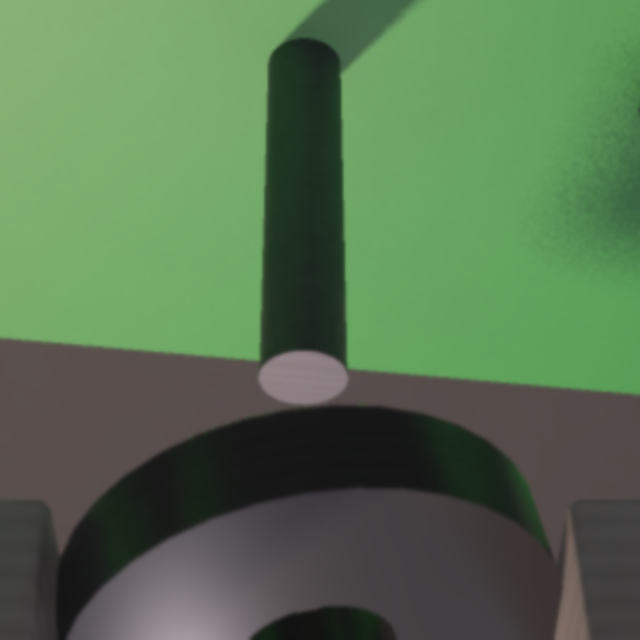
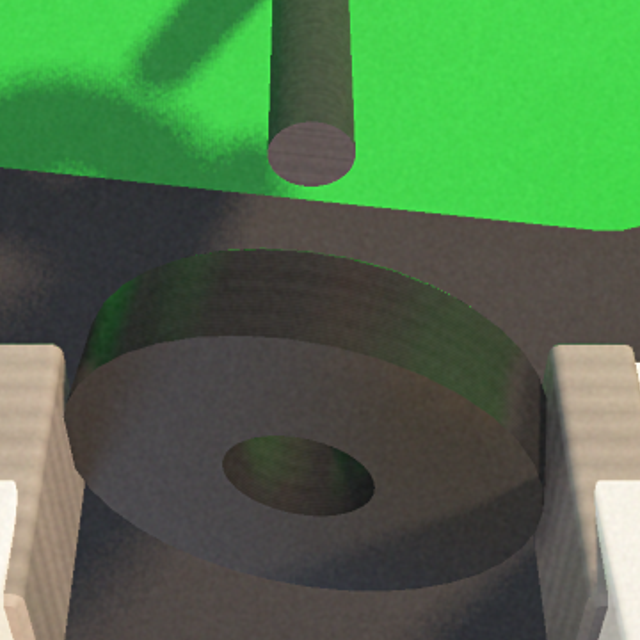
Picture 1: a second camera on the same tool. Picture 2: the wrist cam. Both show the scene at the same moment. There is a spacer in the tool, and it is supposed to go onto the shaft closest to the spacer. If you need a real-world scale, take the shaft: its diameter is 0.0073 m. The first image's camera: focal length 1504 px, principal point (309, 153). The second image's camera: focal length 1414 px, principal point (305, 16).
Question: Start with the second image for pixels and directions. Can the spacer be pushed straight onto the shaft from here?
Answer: No. Tilt the spacer's rear end 9 degrees right and 6 degrees closer to the camera, pivoting on its leading end. Shift the spacer 5.0 mm closer to the camera. Then push it straight on.
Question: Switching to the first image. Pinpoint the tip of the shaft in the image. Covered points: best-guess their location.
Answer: (303, 378)
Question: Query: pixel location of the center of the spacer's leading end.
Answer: (300, 566)
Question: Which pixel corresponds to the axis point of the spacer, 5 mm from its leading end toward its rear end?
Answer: (312, 628)
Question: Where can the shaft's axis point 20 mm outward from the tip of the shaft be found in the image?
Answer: (302, 604)
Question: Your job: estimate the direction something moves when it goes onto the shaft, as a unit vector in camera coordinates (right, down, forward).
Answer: [0.00, -0.71, 0.70]
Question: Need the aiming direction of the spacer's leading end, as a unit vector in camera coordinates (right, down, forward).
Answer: [-0.16, -0.62, 0.77]
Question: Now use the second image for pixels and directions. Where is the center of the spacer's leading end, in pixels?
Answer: (313, 389)
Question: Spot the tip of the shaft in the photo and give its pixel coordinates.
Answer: (311, 154)
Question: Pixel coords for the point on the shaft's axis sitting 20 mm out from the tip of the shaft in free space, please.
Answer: (312, 347)
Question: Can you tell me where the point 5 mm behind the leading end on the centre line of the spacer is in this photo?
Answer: (302, 451)
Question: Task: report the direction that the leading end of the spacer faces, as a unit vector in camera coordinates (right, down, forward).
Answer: [0.16, -0.68, 0.71]
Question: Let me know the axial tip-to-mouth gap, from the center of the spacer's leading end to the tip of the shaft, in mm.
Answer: 19.8 mm
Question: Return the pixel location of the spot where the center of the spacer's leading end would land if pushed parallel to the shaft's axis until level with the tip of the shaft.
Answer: (312, 198)
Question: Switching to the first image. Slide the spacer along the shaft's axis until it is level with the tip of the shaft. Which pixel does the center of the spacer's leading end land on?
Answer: (301, 340)
